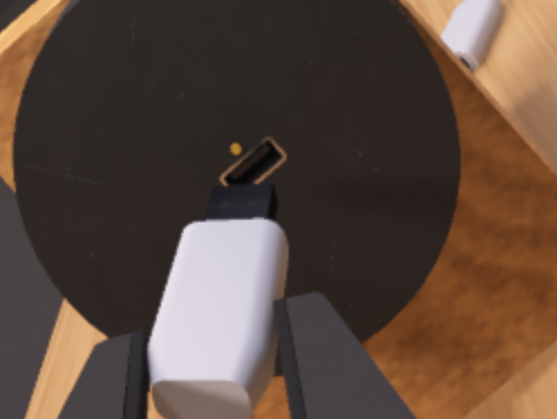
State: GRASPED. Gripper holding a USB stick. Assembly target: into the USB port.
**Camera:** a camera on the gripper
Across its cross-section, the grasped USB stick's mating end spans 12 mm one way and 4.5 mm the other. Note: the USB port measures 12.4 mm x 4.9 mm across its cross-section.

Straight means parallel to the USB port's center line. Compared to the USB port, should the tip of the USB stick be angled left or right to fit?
Left.
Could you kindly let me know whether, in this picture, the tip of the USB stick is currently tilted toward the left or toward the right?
The tip is tilted toward the right.
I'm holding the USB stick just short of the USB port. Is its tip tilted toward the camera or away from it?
Toward the camera.
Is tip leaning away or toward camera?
toward
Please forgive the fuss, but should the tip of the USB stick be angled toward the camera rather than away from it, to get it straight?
No
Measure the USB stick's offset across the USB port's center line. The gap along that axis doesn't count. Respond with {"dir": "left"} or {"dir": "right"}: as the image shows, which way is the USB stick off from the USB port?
{"dir": "left"}
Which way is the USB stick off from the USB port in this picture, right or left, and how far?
Left, 1.9 mm
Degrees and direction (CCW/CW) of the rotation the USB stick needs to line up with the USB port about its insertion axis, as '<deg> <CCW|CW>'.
29 CCW
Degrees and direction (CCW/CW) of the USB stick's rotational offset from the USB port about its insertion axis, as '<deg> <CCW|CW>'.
29 CW
